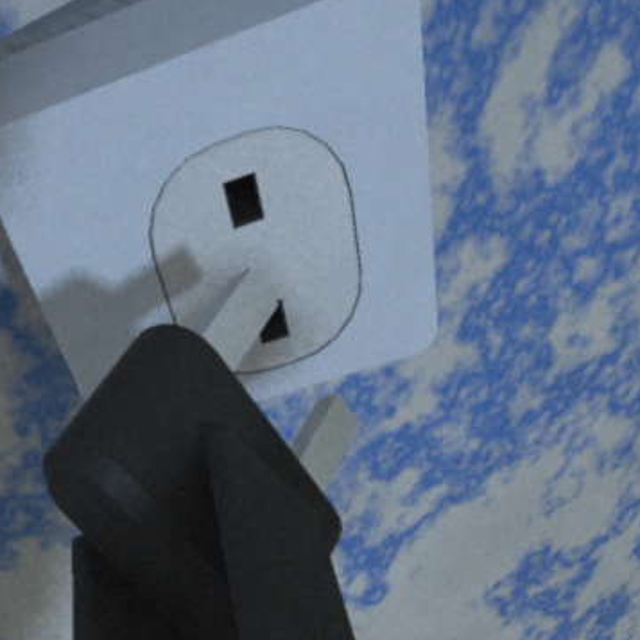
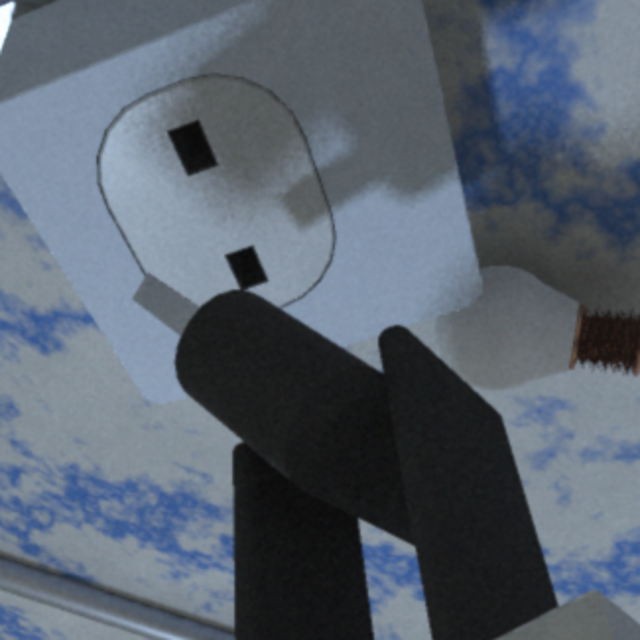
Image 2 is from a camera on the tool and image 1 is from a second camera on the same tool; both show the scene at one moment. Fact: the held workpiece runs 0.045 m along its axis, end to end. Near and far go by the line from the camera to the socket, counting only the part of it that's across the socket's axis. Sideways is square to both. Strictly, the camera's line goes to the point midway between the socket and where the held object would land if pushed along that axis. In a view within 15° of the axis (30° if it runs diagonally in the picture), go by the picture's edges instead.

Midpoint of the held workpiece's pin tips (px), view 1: (300, 352)
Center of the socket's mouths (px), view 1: (258, 265)
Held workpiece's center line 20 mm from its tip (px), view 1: (242, 443)
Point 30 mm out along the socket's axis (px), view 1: (286, 365)
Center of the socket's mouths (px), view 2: (221, 212)
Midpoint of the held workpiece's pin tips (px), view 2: (213, 332)
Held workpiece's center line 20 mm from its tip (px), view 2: (294, 390)
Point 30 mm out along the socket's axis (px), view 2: (226, 324)
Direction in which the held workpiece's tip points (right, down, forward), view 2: [-0.59, -0.51, 0.62]
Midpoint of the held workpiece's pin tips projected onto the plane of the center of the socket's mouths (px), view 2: (210, 222)
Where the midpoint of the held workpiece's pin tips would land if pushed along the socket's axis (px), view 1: (270, 255)
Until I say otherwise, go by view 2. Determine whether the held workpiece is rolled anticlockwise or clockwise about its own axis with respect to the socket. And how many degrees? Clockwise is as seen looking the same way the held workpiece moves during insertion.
25 deg anticlockwise
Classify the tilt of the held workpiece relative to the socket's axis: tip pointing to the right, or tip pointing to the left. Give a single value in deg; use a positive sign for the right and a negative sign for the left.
-30
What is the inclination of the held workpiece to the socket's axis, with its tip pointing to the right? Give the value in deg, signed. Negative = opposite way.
-30
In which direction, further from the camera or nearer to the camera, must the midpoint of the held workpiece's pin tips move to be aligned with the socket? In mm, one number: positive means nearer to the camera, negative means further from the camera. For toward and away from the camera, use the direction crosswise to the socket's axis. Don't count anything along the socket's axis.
1.8
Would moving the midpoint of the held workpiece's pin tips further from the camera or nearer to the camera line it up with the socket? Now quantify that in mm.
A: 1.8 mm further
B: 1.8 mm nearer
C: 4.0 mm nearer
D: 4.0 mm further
B
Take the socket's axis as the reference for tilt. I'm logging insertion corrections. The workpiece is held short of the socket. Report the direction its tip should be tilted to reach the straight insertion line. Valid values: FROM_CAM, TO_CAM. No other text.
TO_CAM
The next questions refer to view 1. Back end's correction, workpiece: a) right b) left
a
